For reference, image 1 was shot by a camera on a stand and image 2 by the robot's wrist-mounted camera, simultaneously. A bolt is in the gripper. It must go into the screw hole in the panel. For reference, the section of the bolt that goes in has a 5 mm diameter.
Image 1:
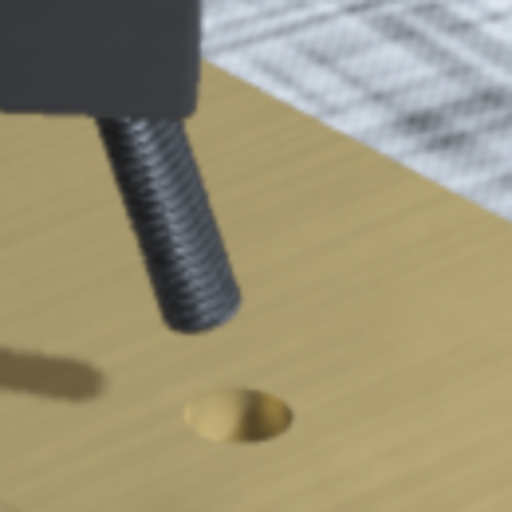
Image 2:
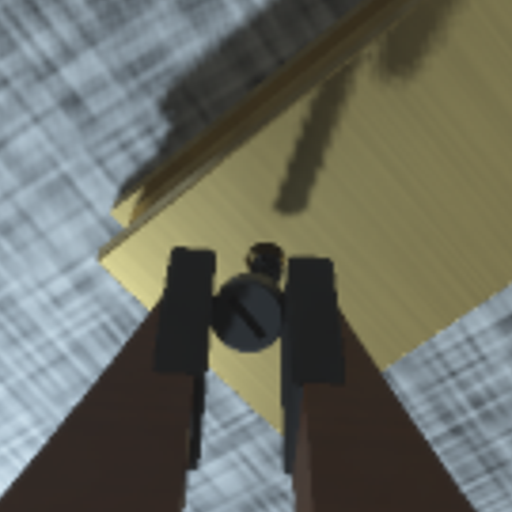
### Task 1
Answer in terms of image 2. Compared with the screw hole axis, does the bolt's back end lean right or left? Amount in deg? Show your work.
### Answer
Tip at (267, 268)
20 mm back along its center line: (254, 298)
If it were straight, that would be at (267, 340)
The difference has a component of 12.9 px left
At about 7.45 px/mm, that's 12.9 / 7.45 = 1.7 mm
Its back end leans asin(1.7 / 20) = 5° that way, so its tip points right
Answer: left, 5 degrees
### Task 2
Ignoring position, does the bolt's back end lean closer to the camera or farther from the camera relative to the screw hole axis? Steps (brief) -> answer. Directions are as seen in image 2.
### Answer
Tip at (267, 268)
20 mm back along its center line: (254, 298)
If it were straight, that would be at (267, 340)
The difference has a component of 37.4 px closer to the camera
At about 6.34 px/mm, that's 37.4 / 6.34 = 5.9 mm
Its back end leans asin(5.9 / 20) = 17° that way, so its tip points farther from the camera
Answer: closer
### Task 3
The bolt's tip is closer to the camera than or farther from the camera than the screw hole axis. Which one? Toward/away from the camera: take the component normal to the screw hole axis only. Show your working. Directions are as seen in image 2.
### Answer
Image 2: tip at (267, 268), screw hole at (265, 259)
Image 1: tip at (203, 310), screw hole at (238, 415)
Let g be the gap along the axis, d the offset away from image 2's camera, and s the offset to the right in image 2
s ≈ 0.4 mm
In image 2 it looks 1.3 mm out along the axis: 0.48 g + 0.88 d = 1.3
In image 1 it looks 6.1 mm out along the axis: 0.86 g + 0.03 d + 0.51 s = 6.1
Solving: g = 6.9 mm, d = -2.3 mm
Answer: closer
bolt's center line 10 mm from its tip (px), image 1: (157, 175)
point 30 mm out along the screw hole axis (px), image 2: (265, 367)
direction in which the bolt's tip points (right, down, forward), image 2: [0.06, -0.18, 0.98]
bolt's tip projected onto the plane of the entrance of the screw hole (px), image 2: (267, 247)
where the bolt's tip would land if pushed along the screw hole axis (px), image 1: (199, 412)
